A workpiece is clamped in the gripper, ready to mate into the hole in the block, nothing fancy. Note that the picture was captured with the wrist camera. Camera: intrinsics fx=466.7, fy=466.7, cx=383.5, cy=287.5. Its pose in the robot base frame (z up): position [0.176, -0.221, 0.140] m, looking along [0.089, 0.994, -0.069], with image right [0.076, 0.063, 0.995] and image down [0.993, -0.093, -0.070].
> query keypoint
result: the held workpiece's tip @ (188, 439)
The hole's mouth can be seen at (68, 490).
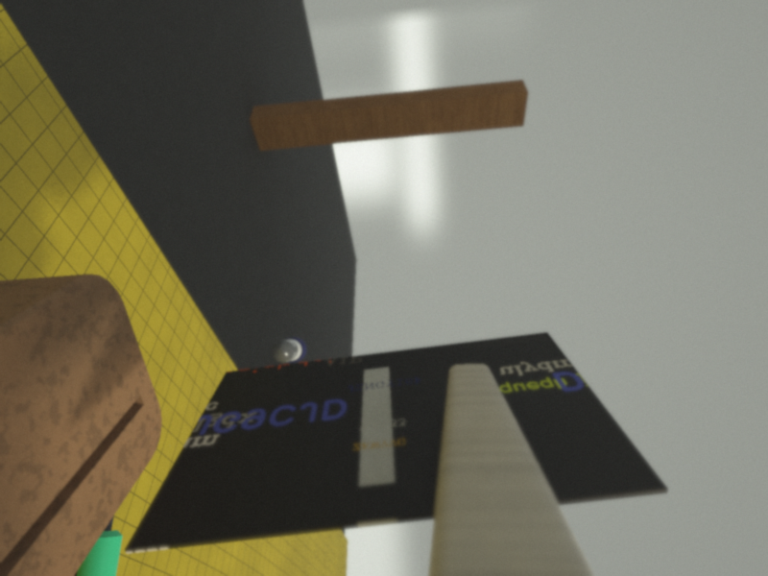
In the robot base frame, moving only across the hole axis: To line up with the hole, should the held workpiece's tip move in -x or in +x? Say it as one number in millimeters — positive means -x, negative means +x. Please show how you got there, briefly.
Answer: Move down in the image ≈ 8.6 mm, along [0.91, -0.41, 0.00]
Move away from the camera ≈ -8.6 mm, along [0.41, 0.91, 0.00]
x: 8.6 × 0.91 + -8.6 × 0.41 = 4.3 mm
So: -4.3

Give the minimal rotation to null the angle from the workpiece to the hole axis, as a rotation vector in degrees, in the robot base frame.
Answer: [2, 3, 0]

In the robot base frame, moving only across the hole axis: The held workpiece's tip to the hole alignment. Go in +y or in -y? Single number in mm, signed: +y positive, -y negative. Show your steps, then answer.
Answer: Move down in the image ≈ 8.6 mm, along [0.91, -0.41, 0.00]
Move away from the camera ≈ -8.6 mm, along [0.41, 0.91, 0.00]
y: 8.6 × -0.41 + -8.6 × 0.91 = -11.4 mm
So: -11.4

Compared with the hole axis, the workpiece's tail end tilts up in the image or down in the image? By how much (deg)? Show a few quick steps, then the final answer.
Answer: Leading end at (188, 439)
50 mm back along its center line: (420, 412)
If it were straight, that would be at (422, 428)
The difference has a component of 16.5 px up in the image
At about 4.99 px/mm, that's 16.5 / 4.99 = 3.3 mm
Its tail end leans asin(3.3 / 50) = 4° that way, so its leading end points down in the image
So: Up, 4 deg

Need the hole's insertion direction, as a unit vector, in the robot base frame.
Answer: [0.00, 0.00, -1.00]

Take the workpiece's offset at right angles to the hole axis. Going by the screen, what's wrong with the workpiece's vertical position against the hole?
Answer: It's high

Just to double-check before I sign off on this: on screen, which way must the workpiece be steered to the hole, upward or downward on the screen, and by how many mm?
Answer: Downward, 8.6 mm

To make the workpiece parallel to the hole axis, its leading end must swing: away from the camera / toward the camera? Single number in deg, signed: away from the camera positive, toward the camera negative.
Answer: +1

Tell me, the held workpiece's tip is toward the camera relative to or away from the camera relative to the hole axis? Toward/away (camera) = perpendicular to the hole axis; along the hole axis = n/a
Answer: Away

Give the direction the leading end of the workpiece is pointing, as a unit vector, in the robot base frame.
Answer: [0.05, -0.04, -1.00]

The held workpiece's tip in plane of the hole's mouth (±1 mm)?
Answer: No

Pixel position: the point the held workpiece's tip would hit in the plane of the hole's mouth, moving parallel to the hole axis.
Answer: (104, 444)
